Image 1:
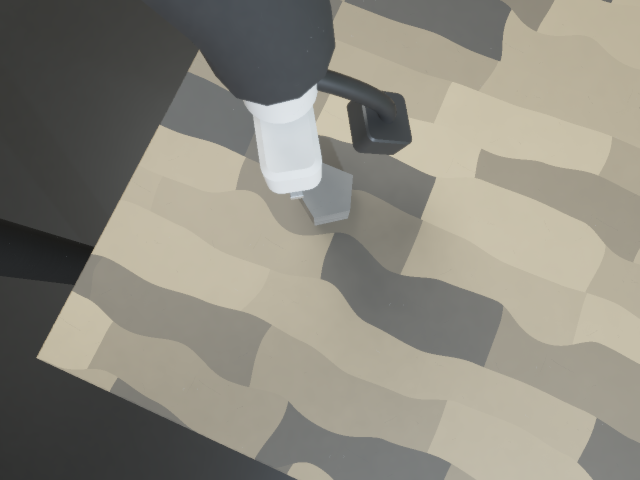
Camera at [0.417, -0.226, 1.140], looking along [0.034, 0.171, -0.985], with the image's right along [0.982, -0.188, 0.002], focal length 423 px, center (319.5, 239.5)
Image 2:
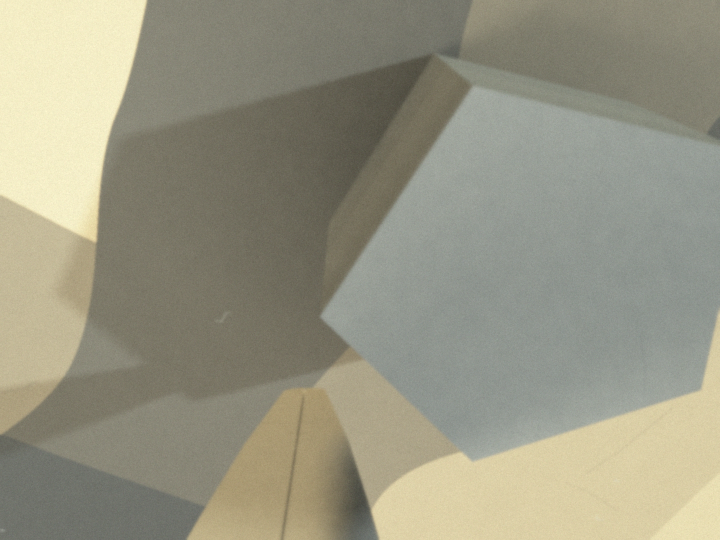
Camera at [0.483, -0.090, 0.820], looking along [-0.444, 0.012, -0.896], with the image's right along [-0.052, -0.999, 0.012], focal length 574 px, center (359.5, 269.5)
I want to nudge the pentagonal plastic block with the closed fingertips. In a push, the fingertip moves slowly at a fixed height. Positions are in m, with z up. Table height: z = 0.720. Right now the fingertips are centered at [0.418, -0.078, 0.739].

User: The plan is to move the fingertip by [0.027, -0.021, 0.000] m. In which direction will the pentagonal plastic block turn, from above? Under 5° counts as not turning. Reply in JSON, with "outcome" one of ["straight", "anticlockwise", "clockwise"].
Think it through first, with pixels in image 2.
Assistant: The push goes from [306, 399] to [422, 255].
In image 2, it goes mostly up.
The center of mass is at [510, 246]. Projected to the push's height, it's at [513, 252].
The push's line passes left of the center of mass.
Pushing up, left of the center of mass, turns it clockwise.
Answer: {"outcome": "clockwise"}

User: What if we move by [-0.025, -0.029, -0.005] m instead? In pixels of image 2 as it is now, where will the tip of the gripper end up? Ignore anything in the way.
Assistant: [460, 473]

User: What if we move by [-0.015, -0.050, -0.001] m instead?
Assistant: [580, 445]

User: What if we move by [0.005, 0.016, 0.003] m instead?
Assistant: [209, 390]
